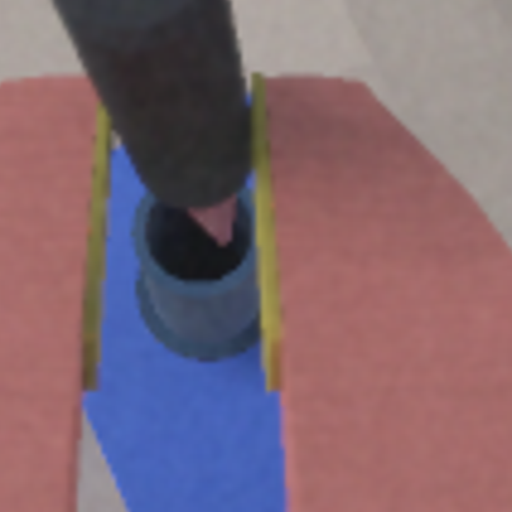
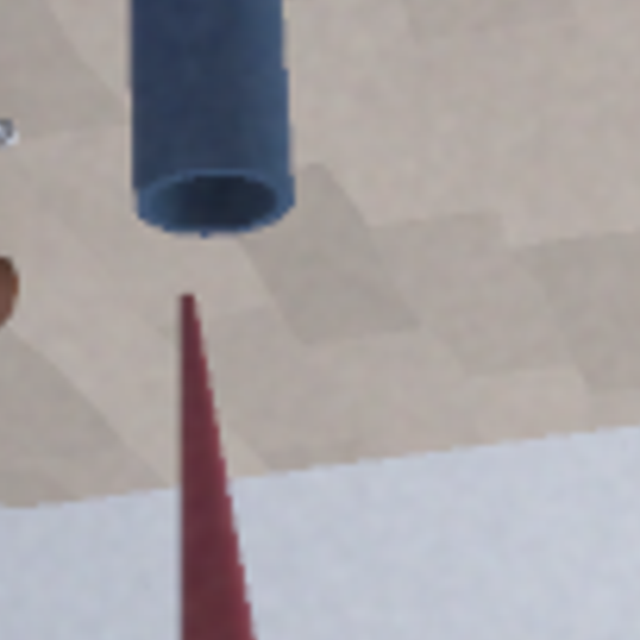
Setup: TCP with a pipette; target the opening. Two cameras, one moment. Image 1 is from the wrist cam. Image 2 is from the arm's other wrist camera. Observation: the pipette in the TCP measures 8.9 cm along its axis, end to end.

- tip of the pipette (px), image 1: [223, 236]
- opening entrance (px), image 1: [198, 231]
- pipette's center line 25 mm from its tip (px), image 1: [206, 186]
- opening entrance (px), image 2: [214, 203]
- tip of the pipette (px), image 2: [186, 296]
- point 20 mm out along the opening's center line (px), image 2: [223, 407]
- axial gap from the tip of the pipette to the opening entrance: 10 mm
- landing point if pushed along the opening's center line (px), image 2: [182, 192]
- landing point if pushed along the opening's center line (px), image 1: [225, 253]
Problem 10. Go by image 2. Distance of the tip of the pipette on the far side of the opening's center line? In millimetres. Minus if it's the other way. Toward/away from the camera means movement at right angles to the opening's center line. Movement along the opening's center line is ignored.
-3
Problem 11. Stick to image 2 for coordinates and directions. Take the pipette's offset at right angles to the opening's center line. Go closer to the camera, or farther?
Farther.
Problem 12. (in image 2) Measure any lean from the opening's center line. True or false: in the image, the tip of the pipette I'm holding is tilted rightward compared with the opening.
False
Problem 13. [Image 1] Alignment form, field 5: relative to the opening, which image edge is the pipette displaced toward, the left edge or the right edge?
Right edge
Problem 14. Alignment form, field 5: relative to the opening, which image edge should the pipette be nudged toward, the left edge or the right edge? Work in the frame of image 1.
Left edge
